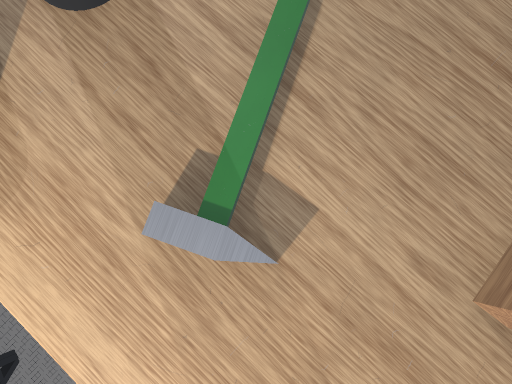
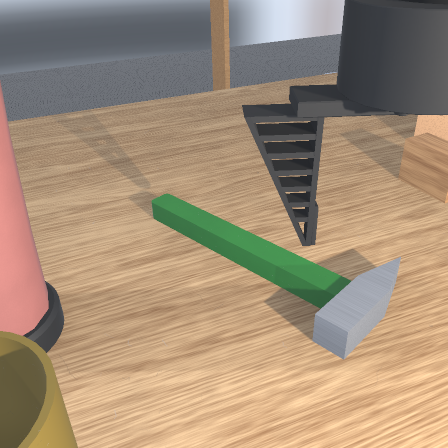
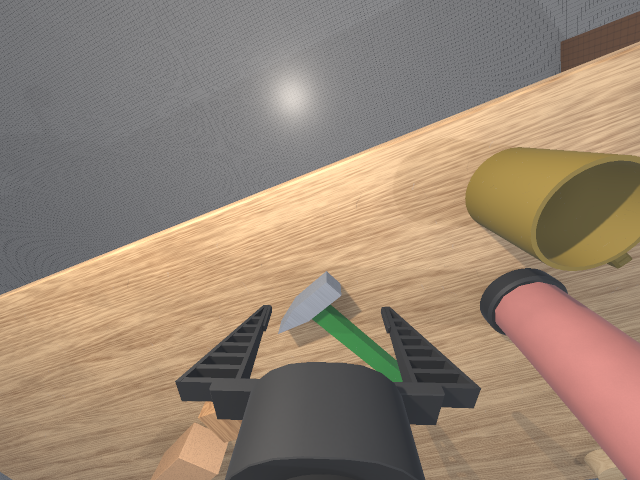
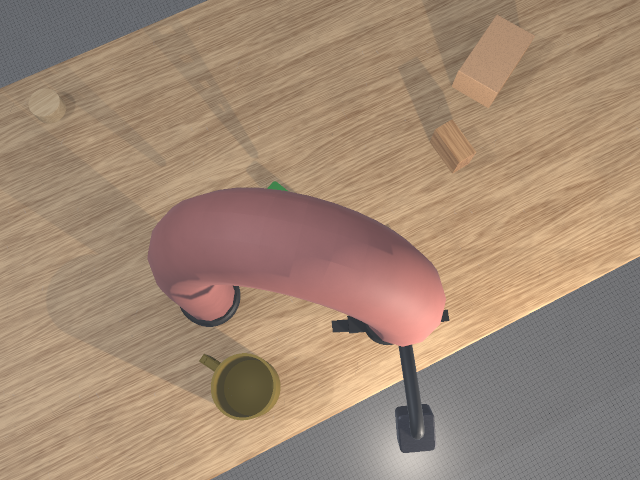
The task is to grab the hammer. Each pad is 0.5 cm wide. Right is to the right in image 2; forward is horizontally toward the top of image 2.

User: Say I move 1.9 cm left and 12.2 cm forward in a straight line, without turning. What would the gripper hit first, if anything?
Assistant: Nothing
